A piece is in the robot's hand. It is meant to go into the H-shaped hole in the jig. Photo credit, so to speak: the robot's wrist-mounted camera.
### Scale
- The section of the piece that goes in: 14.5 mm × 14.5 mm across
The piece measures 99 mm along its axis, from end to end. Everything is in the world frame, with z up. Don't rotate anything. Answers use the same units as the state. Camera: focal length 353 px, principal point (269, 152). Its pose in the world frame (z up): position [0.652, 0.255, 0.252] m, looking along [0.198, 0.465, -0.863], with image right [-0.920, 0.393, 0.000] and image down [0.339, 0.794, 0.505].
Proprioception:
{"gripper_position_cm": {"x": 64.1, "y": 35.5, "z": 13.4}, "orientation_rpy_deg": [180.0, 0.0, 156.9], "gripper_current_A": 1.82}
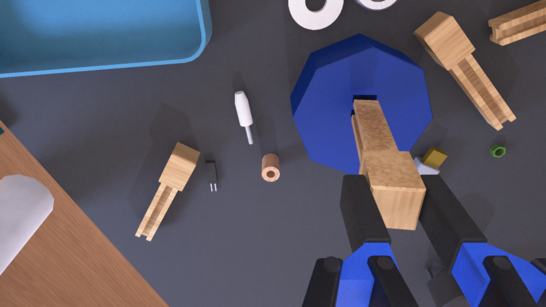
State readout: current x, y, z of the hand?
{"x": 64.1, "y": 35.5, "z": 13.4}
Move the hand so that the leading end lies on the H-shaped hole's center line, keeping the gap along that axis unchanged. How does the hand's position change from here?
{"x": -0.1, "y": 0.1, "z": 0.0}
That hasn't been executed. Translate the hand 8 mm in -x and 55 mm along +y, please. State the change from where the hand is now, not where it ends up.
{"x": -0.8, "y": 5.5, "z": 0.0}
